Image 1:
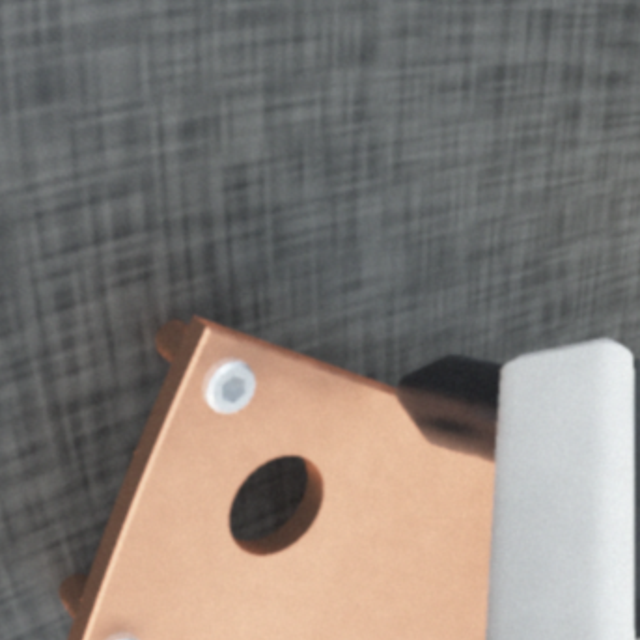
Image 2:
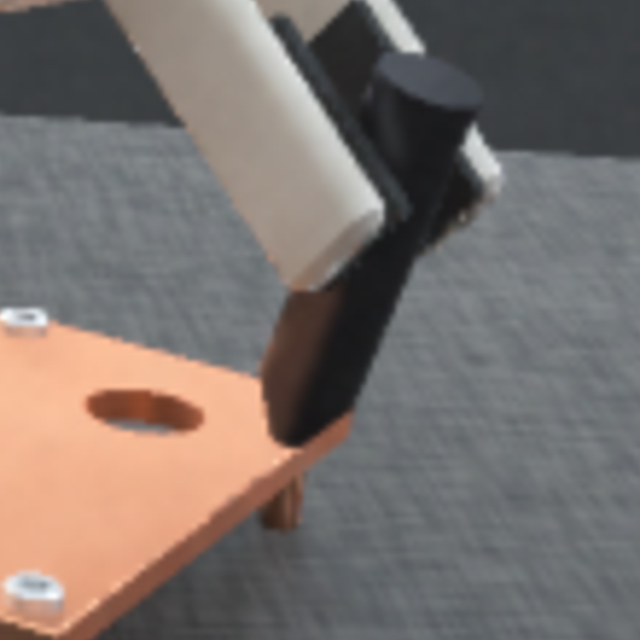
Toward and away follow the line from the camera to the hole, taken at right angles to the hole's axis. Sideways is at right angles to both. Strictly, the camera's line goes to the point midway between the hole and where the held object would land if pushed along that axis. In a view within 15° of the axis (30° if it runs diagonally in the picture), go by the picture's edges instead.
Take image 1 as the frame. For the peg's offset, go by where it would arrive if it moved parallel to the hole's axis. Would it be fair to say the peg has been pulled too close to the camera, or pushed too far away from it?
pushed
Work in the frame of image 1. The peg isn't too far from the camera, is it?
Yes, it is.
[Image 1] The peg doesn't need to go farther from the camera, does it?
No, it doesn't.
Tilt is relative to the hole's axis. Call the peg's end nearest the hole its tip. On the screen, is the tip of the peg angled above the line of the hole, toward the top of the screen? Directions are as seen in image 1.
No
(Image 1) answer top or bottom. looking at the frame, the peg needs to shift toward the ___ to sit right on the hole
bottom
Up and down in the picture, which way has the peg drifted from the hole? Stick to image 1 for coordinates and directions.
Up
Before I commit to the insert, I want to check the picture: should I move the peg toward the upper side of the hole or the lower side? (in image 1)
Move it toward the lower side in the picture.
